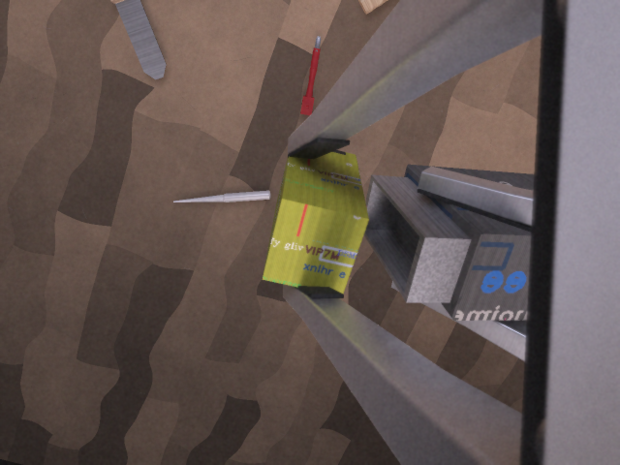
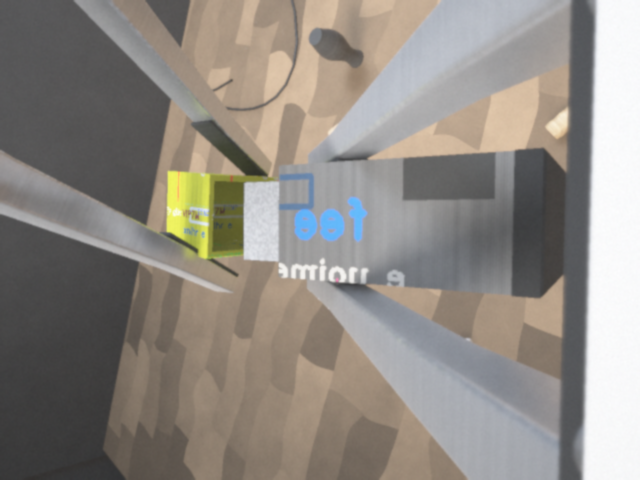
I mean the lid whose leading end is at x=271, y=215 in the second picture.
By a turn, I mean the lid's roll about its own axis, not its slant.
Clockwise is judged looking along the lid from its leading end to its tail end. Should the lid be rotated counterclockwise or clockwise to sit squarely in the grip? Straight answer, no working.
clockwise
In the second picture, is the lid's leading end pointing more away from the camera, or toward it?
toward
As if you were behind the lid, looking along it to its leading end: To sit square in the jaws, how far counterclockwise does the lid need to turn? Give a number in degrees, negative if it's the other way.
+27
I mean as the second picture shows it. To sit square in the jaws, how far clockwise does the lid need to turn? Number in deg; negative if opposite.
+27
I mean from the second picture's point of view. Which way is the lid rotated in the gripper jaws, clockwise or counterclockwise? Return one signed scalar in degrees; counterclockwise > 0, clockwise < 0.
+27
